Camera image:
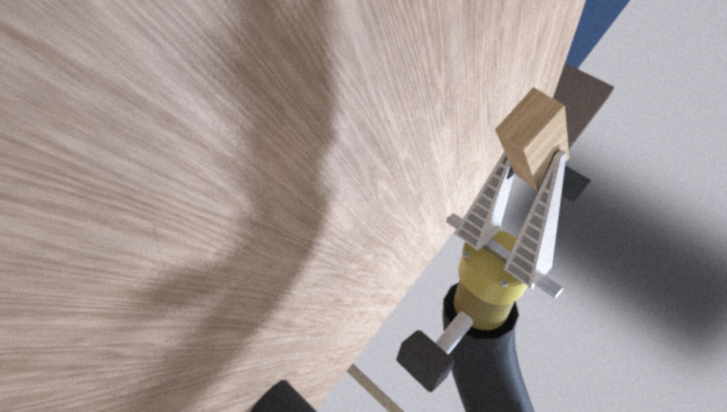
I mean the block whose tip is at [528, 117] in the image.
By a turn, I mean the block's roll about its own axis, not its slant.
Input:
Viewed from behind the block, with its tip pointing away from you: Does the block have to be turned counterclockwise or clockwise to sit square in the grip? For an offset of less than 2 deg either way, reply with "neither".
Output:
clockwise
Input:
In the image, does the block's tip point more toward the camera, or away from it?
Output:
toward
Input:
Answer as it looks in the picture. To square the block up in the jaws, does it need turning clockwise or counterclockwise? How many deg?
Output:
7 deg counterclockwise
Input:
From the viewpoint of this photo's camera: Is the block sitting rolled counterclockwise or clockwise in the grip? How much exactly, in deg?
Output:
7 deg clockwise
